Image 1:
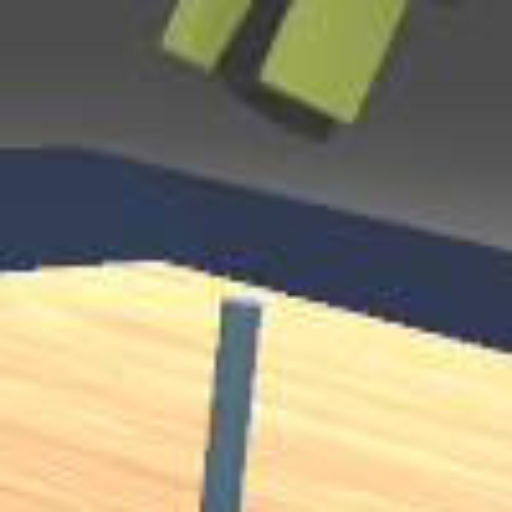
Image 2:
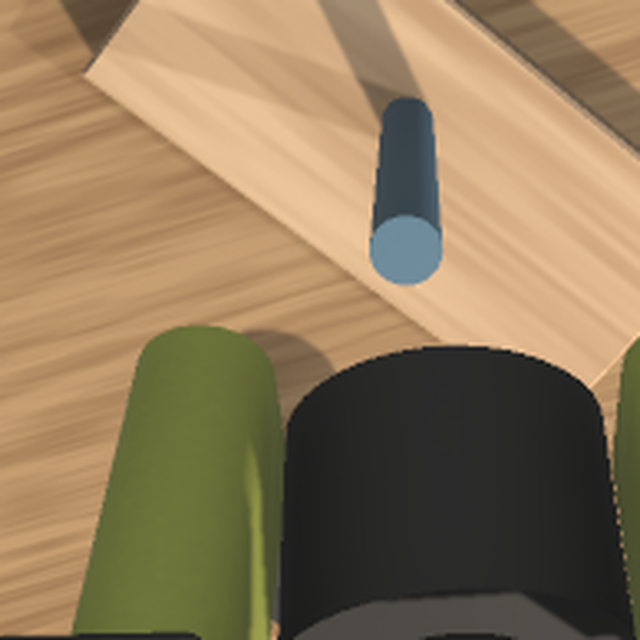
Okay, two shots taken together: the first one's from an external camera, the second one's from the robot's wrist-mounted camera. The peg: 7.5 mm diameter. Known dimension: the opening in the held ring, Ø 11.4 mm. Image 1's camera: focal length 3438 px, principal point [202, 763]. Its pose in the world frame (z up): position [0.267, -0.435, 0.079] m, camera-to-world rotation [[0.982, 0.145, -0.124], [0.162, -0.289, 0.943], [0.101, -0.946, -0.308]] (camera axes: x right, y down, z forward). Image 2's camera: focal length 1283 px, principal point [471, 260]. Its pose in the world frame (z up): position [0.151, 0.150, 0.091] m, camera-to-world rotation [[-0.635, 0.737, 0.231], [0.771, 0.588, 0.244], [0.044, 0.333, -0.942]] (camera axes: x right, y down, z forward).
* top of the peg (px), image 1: [242, 299]
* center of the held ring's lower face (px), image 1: [268, 105]
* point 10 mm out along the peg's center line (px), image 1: [248, 244]
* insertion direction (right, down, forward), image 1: [-0.10, 0.95, 0.31]
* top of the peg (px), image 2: [406, 251]
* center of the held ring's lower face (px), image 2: [445, 435]
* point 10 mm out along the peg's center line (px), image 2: [405, 285]
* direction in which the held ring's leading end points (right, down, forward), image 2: [-0.06, -0.77, 0.63]
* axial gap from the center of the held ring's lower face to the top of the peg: 34.5 mm
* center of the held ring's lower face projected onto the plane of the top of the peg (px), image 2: [436, 279]
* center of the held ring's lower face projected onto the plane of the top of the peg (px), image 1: [248, 296]

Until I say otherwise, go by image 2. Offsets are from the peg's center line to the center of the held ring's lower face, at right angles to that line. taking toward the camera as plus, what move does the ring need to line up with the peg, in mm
+3.2 mm

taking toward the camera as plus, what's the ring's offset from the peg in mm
-3.2 mm

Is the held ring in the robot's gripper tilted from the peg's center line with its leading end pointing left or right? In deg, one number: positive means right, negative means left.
-1

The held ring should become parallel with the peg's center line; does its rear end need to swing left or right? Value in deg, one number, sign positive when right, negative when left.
-1

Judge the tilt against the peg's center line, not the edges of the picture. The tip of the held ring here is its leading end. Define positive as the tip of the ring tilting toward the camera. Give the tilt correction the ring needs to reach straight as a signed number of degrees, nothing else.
-31

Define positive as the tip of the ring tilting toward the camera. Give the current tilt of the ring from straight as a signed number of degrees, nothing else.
31

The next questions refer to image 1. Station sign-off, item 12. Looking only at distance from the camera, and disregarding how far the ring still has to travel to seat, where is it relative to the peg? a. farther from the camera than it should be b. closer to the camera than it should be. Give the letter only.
a

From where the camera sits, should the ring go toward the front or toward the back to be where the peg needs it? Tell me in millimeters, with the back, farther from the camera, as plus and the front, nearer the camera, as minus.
-4.3 mm

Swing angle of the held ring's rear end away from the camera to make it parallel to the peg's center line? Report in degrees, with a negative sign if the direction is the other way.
-19

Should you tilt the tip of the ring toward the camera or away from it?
away
